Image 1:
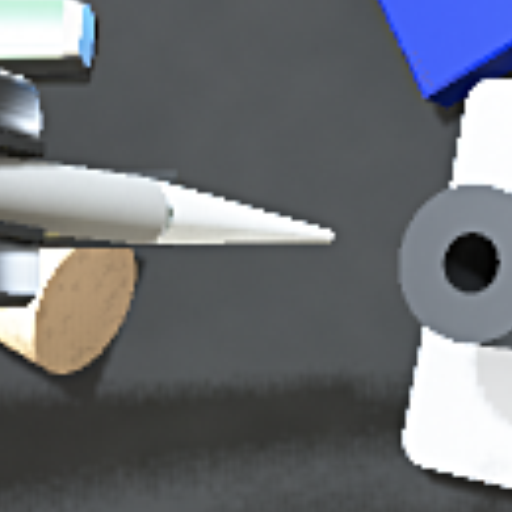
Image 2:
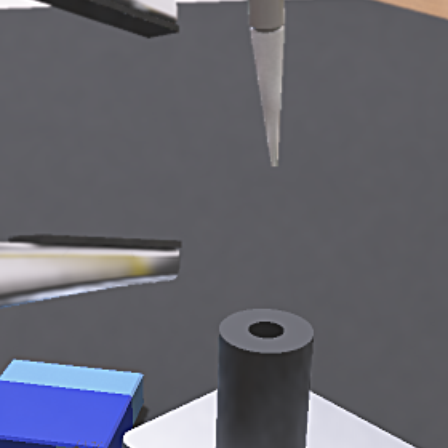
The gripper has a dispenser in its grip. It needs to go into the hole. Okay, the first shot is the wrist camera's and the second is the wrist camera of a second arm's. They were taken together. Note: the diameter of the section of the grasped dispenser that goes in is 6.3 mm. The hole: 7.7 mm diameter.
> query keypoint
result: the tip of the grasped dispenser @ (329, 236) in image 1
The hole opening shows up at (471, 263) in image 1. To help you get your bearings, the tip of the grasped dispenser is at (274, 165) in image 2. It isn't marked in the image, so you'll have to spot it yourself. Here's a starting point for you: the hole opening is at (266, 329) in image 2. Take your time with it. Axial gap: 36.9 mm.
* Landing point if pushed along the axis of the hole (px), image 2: (266, 331)
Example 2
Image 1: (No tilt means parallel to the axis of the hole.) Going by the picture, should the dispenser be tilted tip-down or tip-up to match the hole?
tip-down
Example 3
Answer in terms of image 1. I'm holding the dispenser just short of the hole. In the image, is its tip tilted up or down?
Up
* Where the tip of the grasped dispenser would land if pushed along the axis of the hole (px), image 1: (466, 266)
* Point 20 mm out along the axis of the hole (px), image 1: (401, 247)
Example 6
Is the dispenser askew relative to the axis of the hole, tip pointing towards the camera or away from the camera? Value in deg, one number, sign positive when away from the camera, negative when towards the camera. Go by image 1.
-10
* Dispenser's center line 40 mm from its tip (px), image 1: (61, 200)
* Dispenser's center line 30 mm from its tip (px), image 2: (266, 18)
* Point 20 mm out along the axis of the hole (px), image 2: (270, 242)
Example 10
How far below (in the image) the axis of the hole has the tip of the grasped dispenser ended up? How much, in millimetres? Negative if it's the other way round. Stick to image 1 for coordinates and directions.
0.5
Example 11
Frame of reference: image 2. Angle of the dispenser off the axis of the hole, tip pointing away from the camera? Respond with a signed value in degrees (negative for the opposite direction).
9
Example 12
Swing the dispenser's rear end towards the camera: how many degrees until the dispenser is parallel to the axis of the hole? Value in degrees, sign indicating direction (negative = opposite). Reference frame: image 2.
-9
